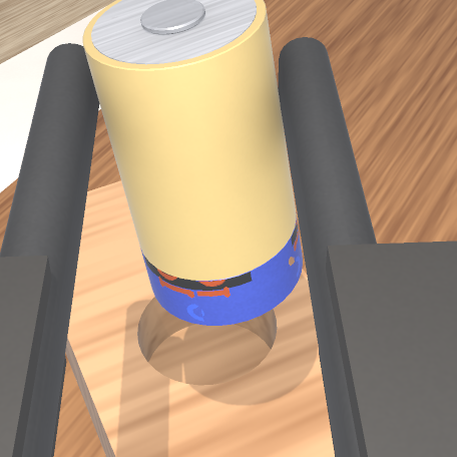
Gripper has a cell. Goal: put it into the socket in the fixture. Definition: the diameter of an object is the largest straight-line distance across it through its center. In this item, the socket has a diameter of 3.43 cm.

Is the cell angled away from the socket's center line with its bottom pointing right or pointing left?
Right
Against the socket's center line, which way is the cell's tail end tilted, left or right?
Left
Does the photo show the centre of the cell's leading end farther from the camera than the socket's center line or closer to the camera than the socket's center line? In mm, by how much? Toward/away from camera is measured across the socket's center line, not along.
Closer, 11.1 mm
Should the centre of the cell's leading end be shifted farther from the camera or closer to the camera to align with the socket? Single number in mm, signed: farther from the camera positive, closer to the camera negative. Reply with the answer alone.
11.1
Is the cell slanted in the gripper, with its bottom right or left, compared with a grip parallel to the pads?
Right
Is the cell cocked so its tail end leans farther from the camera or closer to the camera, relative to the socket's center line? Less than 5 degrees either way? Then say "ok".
ok
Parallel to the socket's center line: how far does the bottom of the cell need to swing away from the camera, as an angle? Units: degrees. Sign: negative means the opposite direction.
2
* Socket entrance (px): [207, 326]
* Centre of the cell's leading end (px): [226, 267]
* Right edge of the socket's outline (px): [276, 320]
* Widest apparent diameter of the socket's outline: 139 px
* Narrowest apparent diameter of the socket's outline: 108 px
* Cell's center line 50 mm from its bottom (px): [184, 71]
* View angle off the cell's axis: 47 degrees
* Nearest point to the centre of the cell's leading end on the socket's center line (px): [198, 234]
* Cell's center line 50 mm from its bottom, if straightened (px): [213, 72]
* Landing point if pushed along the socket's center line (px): [232, 361]
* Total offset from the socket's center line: 12.4 mm
